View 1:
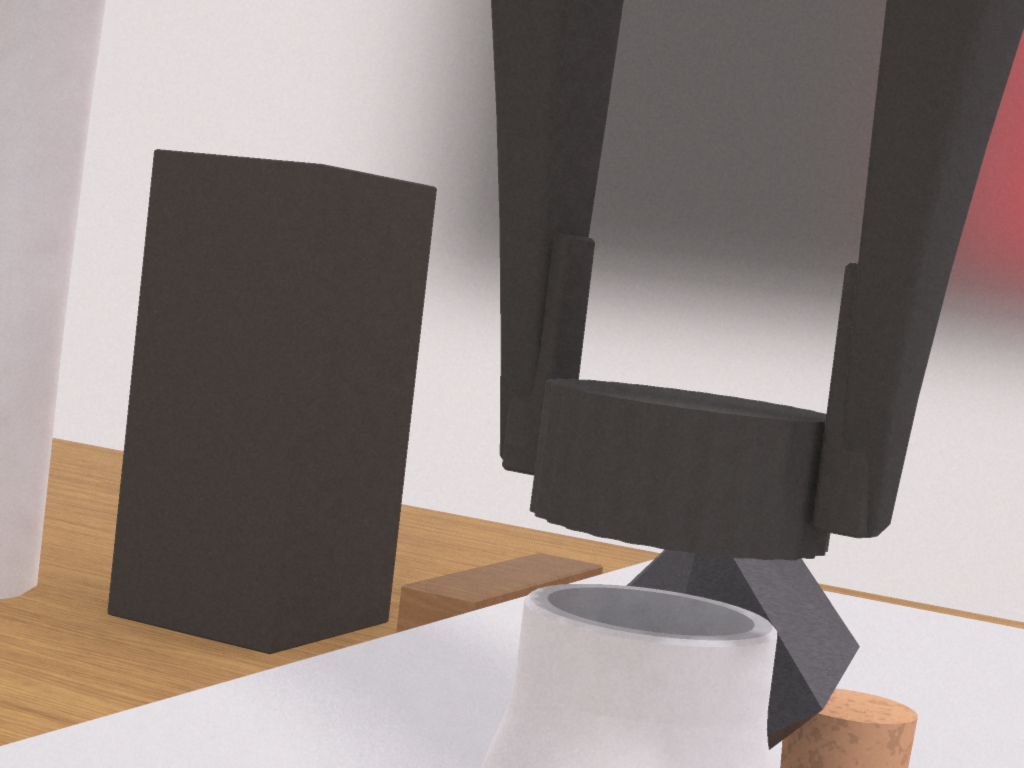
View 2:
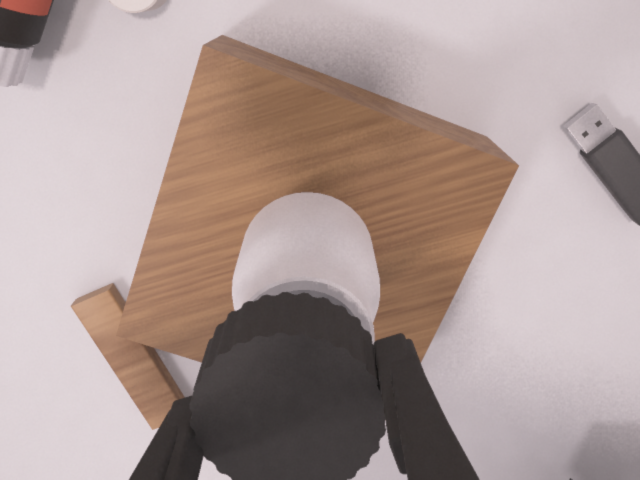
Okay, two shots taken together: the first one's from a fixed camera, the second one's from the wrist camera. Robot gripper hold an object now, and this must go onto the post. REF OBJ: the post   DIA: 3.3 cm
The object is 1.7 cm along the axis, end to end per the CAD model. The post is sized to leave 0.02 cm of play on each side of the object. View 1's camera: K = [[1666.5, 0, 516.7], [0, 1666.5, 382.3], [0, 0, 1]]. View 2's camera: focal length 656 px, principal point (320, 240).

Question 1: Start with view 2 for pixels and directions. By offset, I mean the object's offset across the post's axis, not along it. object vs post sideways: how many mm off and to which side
2.4 mm, left

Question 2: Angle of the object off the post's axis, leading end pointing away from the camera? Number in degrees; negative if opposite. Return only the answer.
-1

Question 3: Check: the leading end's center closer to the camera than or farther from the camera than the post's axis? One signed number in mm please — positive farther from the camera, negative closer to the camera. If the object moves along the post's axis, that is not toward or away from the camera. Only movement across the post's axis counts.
0.7

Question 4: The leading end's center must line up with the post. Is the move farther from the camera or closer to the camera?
closer
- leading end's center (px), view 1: (677, 528)
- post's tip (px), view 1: (650, 610)
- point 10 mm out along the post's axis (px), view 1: (659, 534)
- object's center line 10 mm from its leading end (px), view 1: (687, 451)
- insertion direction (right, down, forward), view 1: [-0.12, 0.99, 0.07]
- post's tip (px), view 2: (304, 342)
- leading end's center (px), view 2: (292, 370)
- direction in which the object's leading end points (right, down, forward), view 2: [0.00, -0.37, 0.93]
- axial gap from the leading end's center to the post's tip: 11.3 mm
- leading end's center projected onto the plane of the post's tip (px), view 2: (293, 344)
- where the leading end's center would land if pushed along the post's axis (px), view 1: (666, 614)

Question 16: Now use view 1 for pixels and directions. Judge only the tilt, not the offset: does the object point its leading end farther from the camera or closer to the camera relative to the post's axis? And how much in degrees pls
0°

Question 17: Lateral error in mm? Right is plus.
2.1 mm

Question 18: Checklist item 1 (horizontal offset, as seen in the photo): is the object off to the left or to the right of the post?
Right
